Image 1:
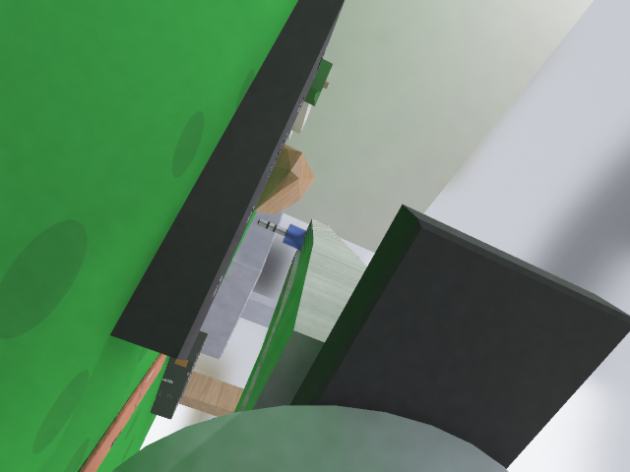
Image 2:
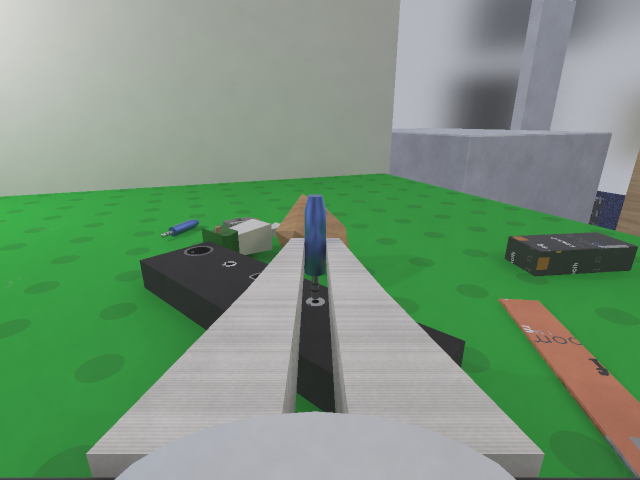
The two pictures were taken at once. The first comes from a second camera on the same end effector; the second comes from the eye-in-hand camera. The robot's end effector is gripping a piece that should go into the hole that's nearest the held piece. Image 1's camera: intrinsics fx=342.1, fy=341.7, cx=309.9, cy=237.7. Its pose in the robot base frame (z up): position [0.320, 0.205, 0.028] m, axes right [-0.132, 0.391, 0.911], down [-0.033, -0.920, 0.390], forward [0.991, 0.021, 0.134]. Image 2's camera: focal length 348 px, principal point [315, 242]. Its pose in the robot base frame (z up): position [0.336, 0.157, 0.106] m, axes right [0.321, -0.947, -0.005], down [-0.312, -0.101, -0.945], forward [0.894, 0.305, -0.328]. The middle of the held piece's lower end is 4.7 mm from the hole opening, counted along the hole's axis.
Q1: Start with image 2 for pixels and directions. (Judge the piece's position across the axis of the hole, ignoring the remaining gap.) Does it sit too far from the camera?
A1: No.

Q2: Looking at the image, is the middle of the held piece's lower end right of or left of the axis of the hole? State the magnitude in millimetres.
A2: 0.0 mm

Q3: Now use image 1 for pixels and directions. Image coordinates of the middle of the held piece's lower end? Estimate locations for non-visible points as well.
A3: [258, 221]

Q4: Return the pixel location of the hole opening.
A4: [250, 214]

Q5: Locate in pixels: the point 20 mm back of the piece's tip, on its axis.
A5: [298, 238]

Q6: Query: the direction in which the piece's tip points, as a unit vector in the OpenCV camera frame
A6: [-0.91, -0.39, -0.14]

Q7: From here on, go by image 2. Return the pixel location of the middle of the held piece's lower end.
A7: [315, 298]

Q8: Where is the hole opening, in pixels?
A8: [315, 301]

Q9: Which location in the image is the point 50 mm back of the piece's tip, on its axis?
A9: [315, 196]

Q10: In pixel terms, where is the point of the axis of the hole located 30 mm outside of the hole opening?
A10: [315, 245]

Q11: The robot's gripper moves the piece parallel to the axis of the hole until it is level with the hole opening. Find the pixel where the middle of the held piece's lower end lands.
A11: [315, 306]

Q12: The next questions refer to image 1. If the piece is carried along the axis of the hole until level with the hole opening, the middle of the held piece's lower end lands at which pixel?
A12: [248, 217]
